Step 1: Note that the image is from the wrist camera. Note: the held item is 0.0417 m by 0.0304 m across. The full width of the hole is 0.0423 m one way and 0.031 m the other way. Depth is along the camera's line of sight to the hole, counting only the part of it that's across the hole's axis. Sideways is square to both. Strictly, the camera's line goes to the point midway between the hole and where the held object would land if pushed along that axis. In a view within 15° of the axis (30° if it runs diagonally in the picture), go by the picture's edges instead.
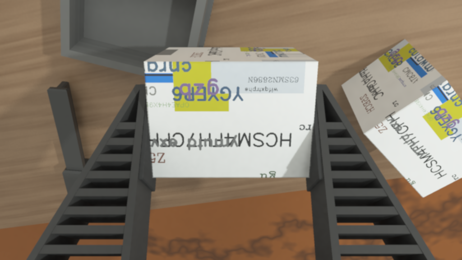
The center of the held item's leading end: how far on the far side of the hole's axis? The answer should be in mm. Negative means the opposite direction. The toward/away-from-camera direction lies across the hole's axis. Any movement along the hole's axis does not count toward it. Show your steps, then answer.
Leading end at (231, 91), hole at (130, 24)
Gap along the axis ≈ 12.0 mm
Pushed straight in, it lands at (232, 76)
Its miss has a component of 6.7 px away from the camera
Scale that way ≈ 2.53 px/mm
Offset = 6.7 / 2.53 = 2.6 mm
Answer: 2.6

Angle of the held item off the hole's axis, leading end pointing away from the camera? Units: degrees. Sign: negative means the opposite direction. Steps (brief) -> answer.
Leading end at (231, 91)
30 mm back along its center line: (231, 114)
If it were straight, that would be at (226, 141)
The difference has a component of 24.7 px towards the camera
At about 3.07 px/mm, that's 24.7 / 3.07 = 8.0 mm
Its tail end leans asin(8.0 / 30) = 15° that way, so its leading end points away from the camera
Answer: 15

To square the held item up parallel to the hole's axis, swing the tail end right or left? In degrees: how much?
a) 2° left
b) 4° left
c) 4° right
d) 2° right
c

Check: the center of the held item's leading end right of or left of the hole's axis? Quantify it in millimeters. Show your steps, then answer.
Leading end at (231, 91), hole at (130, 24)
Gap along the axis ≈ 12.0 mm
Pushed straight in, it lands at (232, 76)
Its miss has a component of 114.0 px right
Scale that way ≈ 2.79 px/mm
Offset = 114.0 / 2.79 = 40.9 mm
Answer: 40.9 mm right

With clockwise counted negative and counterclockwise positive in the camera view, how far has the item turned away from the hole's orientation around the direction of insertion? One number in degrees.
+15°

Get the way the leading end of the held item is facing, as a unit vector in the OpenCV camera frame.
[0.00, -0.31, 0.95]
